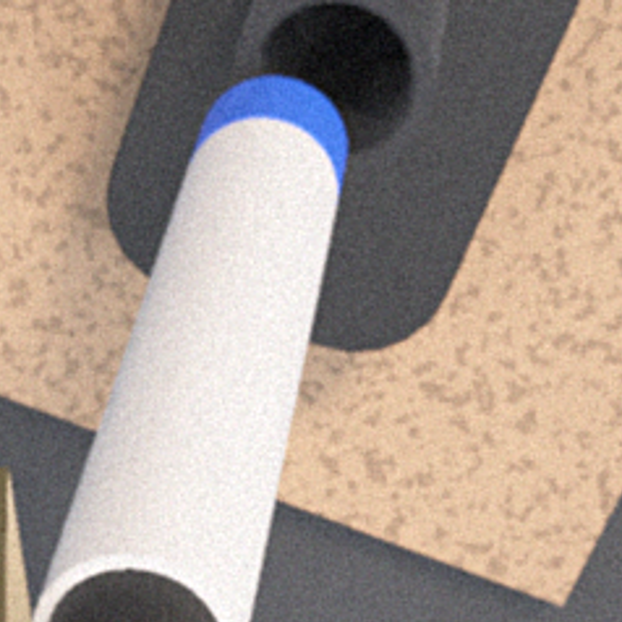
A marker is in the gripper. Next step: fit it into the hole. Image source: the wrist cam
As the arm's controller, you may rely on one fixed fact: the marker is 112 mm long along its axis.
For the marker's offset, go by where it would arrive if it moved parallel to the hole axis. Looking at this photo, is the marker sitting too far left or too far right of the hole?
It's sitting too far left.
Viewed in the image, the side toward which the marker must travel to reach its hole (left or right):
Right
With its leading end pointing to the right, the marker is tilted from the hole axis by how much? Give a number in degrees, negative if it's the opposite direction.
0
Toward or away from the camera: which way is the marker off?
Away from the camera
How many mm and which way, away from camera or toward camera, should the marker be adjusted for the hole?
3.9 mm toward the camera.
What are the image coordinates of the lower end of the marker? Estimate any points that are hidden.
x=274, y=144
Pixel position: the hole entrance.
x=332, y=82
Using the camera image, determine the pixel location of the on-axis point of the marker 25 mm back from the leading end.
x=242, y=257
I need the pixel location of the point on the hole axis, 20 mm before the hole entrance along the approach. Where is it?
x=311, y=164
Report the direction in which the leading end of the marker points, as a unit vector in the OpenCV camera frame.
[0.17, -0.55, 0.82]
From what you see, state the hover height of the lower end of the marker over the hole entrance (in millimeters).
7.9 mm
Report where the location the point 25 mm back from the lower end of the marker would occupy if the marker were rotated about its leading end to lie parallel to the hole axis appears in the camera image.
x=240, y=257
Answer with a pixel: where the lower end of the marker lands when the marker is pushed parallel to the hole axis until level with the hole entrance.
x=283, y=112
